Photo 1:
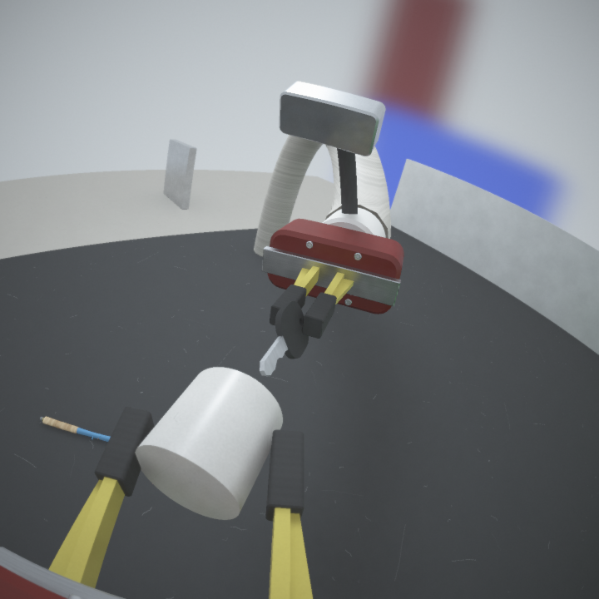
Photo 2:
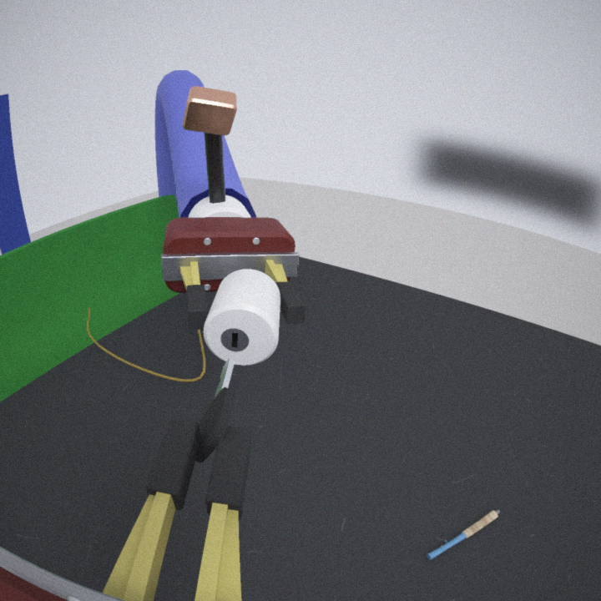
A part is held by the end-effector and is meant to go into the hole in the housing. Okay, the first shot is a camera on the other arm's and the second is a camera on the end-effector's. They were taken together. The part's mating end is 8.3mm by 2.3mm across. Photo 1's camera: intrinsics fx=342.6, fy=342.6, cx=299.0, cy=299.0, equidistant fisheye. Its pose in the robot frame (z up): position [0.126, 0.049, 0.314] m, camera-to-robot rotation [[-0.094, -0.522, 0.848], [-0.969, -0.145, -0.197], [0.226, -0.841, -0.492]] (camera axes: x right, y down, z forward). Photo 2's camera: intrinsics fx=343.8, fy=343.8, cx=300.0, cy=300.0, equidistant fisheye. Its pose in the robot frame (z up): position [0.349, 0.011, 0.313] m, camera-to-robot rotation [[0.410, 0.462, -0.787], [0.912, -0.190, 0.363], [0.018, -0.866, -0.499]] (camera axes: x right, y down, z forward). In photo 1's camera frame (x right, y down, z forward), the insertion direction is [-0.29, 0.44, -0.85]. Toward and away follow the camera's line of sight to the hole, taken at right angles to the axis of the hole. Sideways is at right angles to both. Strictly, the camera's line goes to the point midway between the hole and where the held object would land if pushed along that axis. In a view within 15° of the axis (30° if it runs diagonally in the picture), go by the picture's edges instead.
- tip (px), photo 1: [263, 373]
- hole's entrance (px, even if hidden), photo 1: [244, 407]
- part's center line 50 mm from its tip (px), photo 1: [301, 317]
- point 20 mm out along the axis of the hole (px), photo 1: [263, 376]
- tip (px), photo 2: [229, 361]
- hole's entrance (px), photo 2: [234, 340]
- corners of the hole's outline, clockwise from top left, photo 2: [232, 332], [237, 333], [237, 347], [231, 347]
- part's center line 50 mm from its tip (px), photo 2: [204, 452]
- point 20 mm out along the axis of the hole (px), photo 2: [228, 366]
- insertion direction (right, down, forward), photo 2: [-0.02, -0.49, 0.87]
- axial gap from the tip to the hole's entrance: 19.4 mm
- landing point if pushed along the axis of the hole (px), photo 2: [235, 336]
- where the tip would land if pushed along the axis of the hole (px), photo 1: [244, 403]
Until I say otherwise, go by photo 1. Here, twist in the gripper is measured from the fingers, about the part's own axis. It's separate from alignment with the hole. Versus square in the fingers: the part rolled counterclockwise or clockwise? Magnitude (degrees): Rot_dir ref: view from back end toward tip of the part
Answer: clockwise, 27°
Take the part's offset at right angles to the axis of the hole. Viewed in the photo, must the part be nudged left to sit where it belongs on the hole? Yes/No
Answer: No
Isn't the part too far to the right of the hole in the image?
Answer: No
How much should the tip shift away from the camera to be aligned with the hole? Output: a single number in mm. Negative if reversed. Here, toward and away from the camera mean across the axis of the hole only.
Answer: 2.2
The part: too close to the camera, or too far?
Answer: Too close
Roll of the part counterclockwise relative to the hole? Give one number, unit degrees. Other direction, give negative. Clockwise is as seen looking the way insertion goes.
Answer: -27
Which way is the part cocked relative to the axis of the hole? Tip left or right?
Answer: left
